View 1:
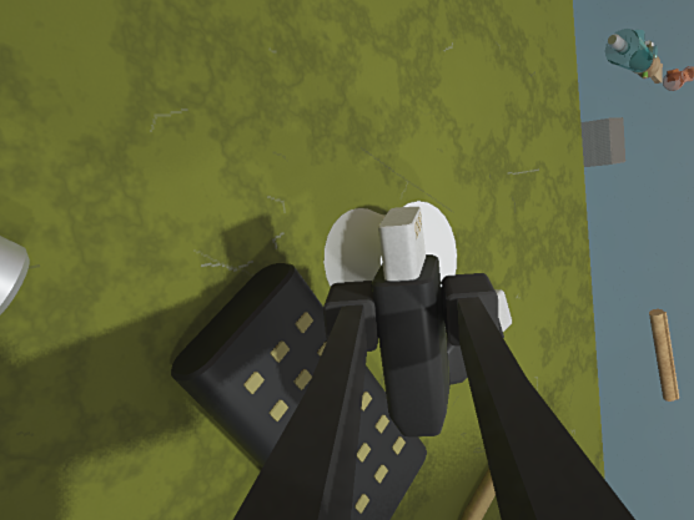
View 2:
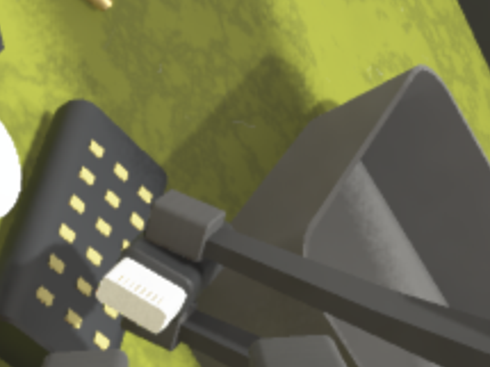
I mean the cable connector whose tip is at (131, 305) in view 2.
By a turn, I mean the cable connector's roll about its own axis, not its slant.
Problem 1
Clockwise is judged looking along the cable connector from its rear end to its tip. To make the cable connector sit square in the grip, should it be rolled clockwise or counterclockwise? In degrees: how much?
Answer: Clockwise, 9 degrees
